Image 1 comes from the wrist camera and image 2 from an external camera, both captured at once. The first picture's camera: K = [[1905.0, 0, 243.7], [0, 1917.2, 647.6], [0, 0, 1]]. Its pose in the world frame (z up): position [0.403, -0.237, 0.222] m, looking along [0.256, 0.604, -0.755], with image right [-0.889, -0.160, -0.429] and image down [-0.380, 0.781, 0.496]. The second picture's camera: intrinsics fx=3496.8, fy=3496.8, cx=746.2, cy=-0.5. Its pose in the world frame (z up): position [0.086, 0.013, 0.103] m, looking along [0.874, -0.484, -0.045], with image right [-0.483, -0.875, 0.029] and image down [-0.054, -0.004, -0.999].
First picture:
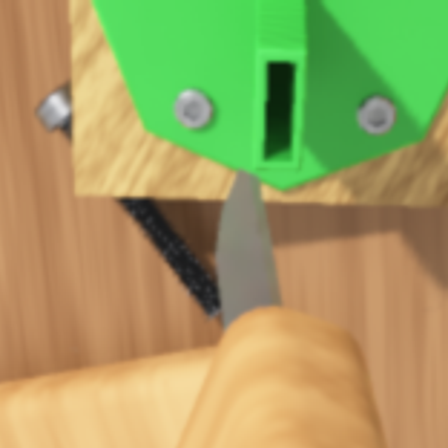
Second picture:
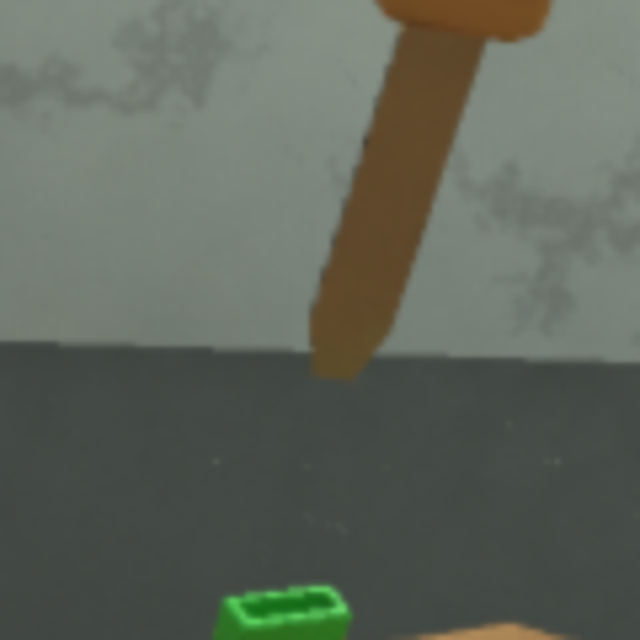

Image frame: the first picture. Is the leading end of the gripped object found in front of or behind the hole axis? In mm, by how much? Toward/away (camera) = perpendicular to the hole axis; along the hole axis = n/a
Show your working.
The first picture: tip at [232, 189], hole at [279, 112]
The second picture: tip at [332, 377], hole at [288, 604]
Let g be the gap along the axis, d the offset away from the first picture's camera, and s the offset to the right in the first picture
s ≈ -5.3 mm
In the first picture it looks 8.1 mm out along the axis: 0.32 g + 0.95 d + 0.03 s = 8.1
In the second picture it looks 27.5 mm out along the axis: 0.83 g - 0.33 d - 0.44 s = 27.5
Solving: g = 29.8 mm, d = -1.3 mm
So: 1.3 mm in front

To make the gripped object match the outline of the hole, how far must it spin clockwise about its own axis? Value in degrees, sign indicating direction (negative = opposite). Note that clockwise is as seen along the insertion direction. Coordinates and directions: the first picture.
-20

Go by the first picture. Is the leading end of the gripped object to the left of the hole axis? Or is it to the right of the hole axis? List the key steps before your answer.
Tip at [232, 189], hole at [279, 112]
Gap along the axis ≈ 29.6 mm
Pushed straight in, it lands at [237, 102]
Its miss has a component of 42.8 px to the left
Scale that way ≈ 8.01 px/mm
Offset = 42.8 / 8.01 = 5.3 mm
So: Left

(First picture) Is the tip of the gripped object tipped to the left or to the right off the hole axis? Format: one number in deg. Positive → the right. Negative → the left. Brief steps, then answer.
Tip at [232, 189]
50 mm back along its center line: [264, 397]
If it were straight, that would be at [223, 391]
The difference has a component of 41.1 px to the right
At about 11.09 px/mm, that's 41.1 / 11.09 = 3.7 mm
Its rear end leans asin(3.7 / 50) = 4° that way, so its tip points to the left
So: -4
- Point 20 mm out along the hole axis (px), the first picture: [280, 169]
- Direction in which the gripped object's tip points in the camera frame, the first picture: [-0.06, -0.57, 0.82]
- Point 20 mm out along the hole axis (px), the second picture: [326, 469]
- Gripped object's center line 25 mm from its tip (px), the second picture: [387, 207]
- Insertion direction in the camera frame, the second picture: [-0.28, 0.88, 0.37]
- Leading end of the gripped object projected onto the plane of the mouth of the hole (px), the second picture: [276, 578]
